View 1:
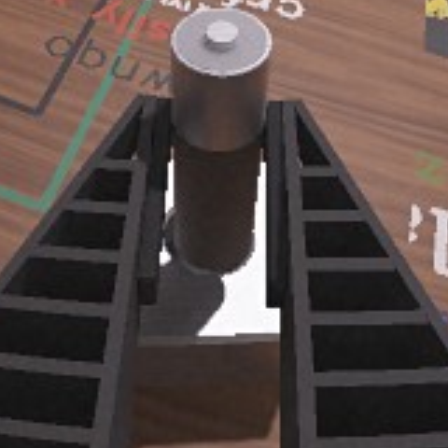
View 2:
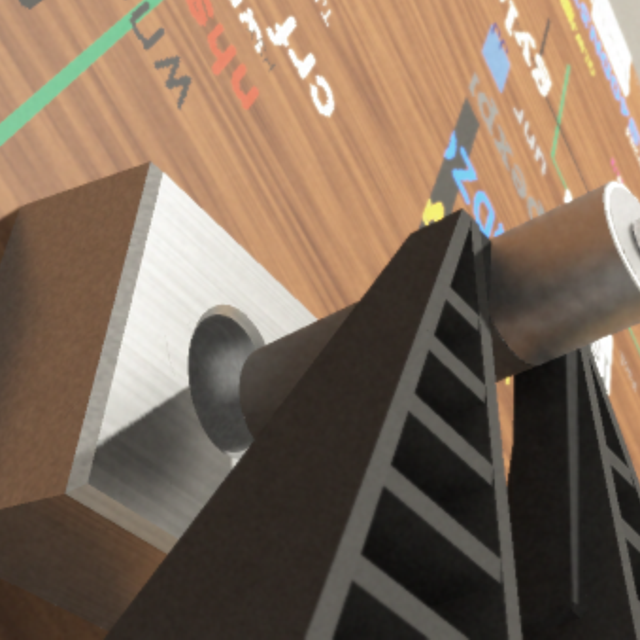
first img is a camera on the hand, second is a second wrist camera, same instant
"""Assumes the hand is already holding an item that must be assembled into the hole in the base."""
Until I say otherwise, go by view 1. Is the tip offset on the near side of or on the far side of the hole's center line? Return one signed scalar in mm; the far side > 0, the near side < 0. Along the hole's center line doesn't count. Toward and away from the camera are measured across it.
-6.0
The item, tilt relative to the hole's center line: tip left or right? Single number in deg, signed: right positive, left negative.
10
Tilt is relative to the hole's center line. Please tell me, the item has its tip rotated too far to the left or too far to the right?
Too far to the right.
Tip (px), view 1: x=213, y=239
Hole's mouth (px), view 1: x=208, y=235
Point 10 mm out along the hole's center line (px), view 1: x=218, y=207
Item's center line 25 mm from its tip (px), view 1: x=217, y=154
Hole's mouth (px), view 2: x=234, y=380
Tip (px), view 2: x=278, y=405
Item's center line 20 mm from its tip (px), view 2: x=411, y=346
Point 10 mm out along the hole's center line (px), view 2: x=302, y=362
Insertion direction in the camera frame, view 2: [-0.90, 0.31, 0.31]
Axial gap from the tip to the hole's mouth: 8.2 mm
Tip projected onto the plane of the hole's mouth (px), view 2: x=221, y=420
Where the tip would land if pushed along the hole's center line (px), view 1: x=205, y=261
